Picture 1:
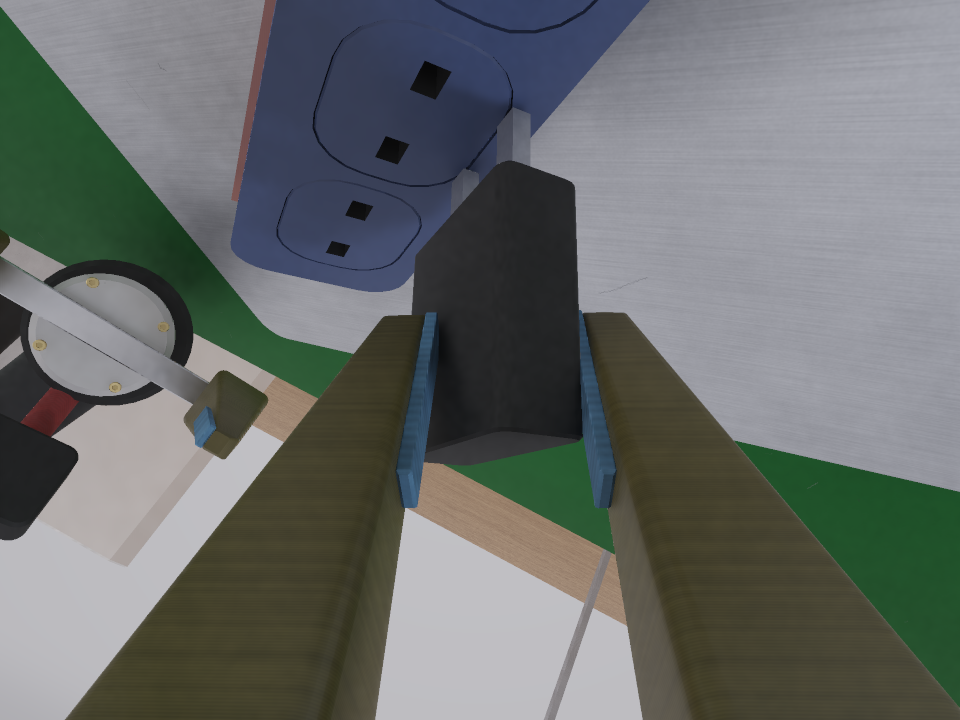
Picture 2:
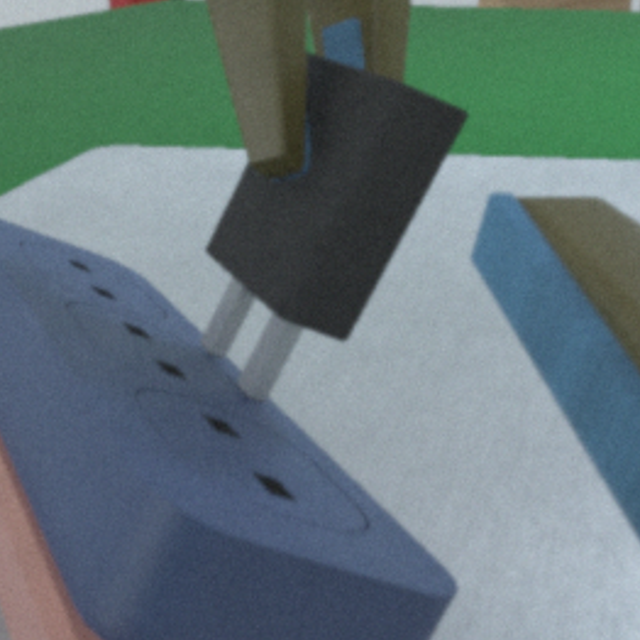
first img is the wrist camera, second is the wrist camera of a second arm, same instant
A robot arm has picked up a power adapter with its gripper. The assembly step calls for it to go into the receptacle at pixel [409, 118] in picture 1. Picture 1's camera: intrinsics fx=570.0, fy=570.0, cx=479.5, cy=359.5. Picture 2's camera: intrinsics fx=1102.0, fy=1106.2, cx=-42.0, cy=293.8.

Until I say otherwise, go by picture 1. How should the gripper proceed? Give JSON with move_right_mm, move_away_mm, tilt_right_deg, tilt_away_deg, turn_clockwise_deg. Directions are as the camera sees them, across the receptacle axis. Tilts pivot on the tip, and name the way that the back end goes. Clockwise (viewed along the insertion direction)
{"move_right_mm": -16.6, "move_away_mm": -7.0, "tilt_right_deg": 0, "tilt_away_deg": -2, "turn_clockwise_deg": 0}

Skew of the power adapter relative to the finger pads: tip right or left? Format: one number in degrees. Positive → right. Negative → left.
1

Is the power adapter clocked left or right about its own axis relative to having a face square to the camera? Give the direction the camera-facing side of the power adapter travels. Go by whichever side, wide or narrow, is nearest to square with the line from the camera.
right

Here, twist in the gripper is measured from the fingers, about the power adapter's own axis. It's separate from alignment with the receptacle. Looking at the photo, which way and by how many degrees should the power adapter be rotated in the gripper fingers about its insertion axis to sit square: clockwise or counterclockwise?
counterclockwise, 30°
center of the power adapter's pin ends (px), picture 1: (487, 149)
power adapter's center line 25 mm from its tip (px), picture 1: (485, 253)
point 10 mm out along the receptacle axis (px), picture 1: (406, 159)
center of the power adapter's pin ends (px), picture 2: (229, 372)
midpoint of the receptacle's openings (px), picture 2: (153, 349)
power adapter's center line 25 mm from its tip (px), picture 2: (284, 265)
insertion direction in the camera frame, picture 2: [-0.37, 0.90, 0.24]
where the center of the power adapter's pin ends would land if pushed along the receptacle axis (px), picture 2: (228, 374)
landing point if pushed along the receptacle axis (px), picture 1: (487, 147)

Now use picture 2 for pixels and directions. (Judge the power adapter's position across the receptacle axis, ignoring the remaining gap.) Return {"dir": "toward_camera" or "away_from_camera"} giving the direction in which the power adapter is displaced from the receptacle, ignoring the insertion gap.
{"dir": "away_from_camera"}

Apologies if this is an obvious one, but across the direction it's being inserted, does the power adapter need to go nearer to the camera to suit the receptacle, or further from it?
nearer
